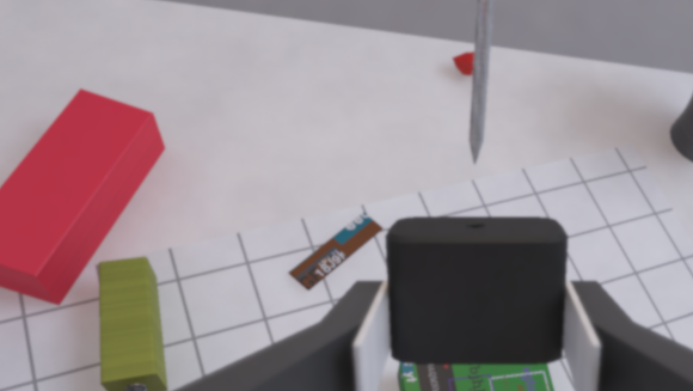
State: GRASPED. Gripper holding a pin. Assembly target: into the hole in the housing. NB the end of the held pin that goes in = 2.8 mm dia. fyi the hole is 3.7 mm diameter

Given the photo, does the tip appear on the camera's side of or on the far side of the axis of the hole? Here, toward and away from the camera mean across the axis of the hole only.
camera's side

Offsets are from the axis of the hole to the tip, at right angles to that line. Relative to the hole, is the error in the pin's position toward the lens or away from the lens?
Toward the lens

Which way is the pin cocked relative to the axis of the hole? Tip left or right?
left

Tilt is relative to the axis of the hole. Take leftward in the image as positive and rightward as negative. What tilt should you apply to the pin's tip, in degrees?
-4°

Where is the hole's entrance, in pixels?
x=474, y=225

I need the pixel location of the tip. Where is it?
x=474, y=164

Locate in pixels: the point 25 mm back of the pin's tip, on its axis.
x=484, y=14

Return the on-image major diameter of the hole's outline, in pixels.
19 px

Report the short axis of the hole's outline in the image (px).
4 px

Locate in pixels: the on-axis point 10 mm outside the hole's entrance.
x=474, y=172

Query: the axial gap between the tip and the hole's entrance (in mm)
11.7 mm

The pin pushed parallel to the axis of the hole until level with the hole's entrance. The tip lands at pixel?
x=474, y=227

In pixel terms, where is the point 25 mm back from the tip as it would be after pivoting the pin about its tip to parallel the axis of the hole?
x=474, y=14

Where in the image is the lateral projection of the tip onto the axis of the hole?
x=474, y=162
